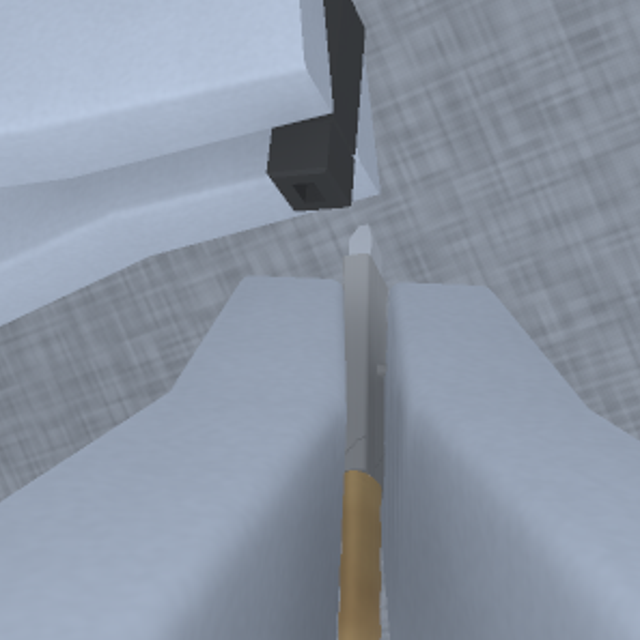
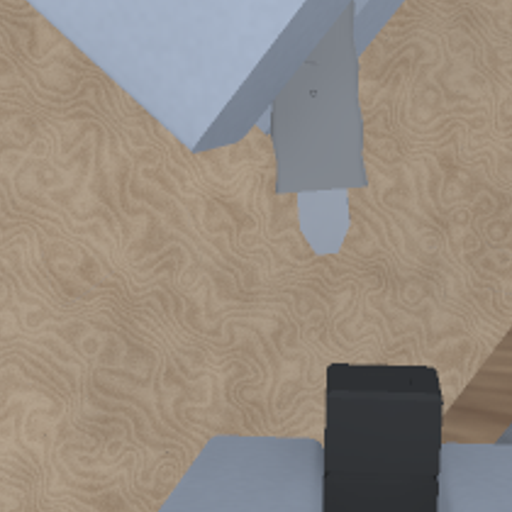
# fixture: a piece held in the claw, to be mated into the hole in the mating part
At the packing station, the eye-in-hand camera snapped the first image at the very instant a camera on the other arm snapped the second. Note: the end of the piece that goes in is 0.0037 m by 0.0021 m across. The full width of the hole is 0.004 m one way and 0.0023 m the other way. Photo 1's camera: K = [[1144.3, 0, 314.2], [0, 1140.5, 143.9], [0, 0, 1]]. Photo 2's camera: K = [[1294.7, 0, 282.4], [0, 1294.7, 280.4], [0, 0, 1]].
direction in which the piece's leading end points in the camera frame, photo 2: [0.09, 0.98, 0.18]
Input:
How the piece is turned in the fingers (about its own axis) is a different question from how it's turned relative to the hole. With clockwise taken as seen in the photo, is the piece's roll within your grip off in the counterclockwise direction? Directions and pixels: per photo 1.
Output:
Yes
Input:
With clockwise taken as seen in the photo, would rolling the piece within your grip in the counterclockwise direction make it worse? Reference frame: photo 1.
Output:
Yes
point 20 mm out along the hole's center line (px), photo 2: (394, 94)
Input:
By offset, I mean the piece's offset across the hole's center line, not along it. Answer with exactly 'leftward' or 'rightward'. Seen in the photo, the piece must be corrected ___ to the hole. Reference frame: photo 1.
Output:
leftward
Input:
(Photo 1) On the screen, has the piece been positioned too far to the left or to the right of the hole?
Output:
It has been positioned too far to the right.
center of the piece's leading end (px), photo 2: (327, 253)
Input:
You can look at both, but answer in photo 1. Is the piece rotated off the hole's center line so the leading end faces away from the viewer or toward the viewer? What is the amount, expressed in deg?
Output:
away, 7 deg
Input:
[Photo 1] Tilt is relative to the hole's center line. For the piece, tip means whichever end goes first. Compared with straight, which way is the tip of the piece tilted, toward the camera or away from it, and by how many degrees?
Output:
Away from the camera, 7°
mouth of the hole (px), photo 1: (309, 193)
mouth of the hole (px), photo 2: (383, 377)
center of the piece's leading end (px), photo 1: (366, 229)
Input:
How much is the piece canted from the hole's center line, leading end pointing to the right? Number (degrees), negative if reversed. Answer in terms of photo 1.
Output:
-2
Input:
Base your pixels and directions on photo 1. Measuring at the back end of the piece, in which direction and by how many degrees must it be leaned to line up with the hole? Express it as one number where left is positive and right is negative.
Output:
+2°
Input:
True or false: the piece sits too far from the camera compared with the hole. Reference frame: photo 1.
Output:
False
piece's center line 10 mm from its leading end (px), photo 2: (316, 119)
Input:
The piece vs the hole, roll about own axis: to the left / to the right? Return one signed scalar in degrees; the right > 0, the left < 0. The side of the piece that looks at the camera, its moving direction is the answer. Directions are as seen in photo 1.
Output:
0
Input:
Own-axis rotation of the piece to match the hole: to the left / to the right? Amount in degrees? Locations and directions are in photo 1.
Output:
0 deg
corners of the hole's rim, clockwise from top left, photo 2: (355, 371), (410, 373), (412, 384), (355, 382)
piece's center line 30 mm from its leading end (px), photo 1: (361, 553)
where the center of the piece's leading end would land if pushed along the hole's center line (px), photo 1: (370, 165)
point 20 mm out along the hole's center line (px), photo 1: (289, 382)
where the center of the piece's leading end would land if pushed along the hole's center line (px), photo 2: (325, 341)
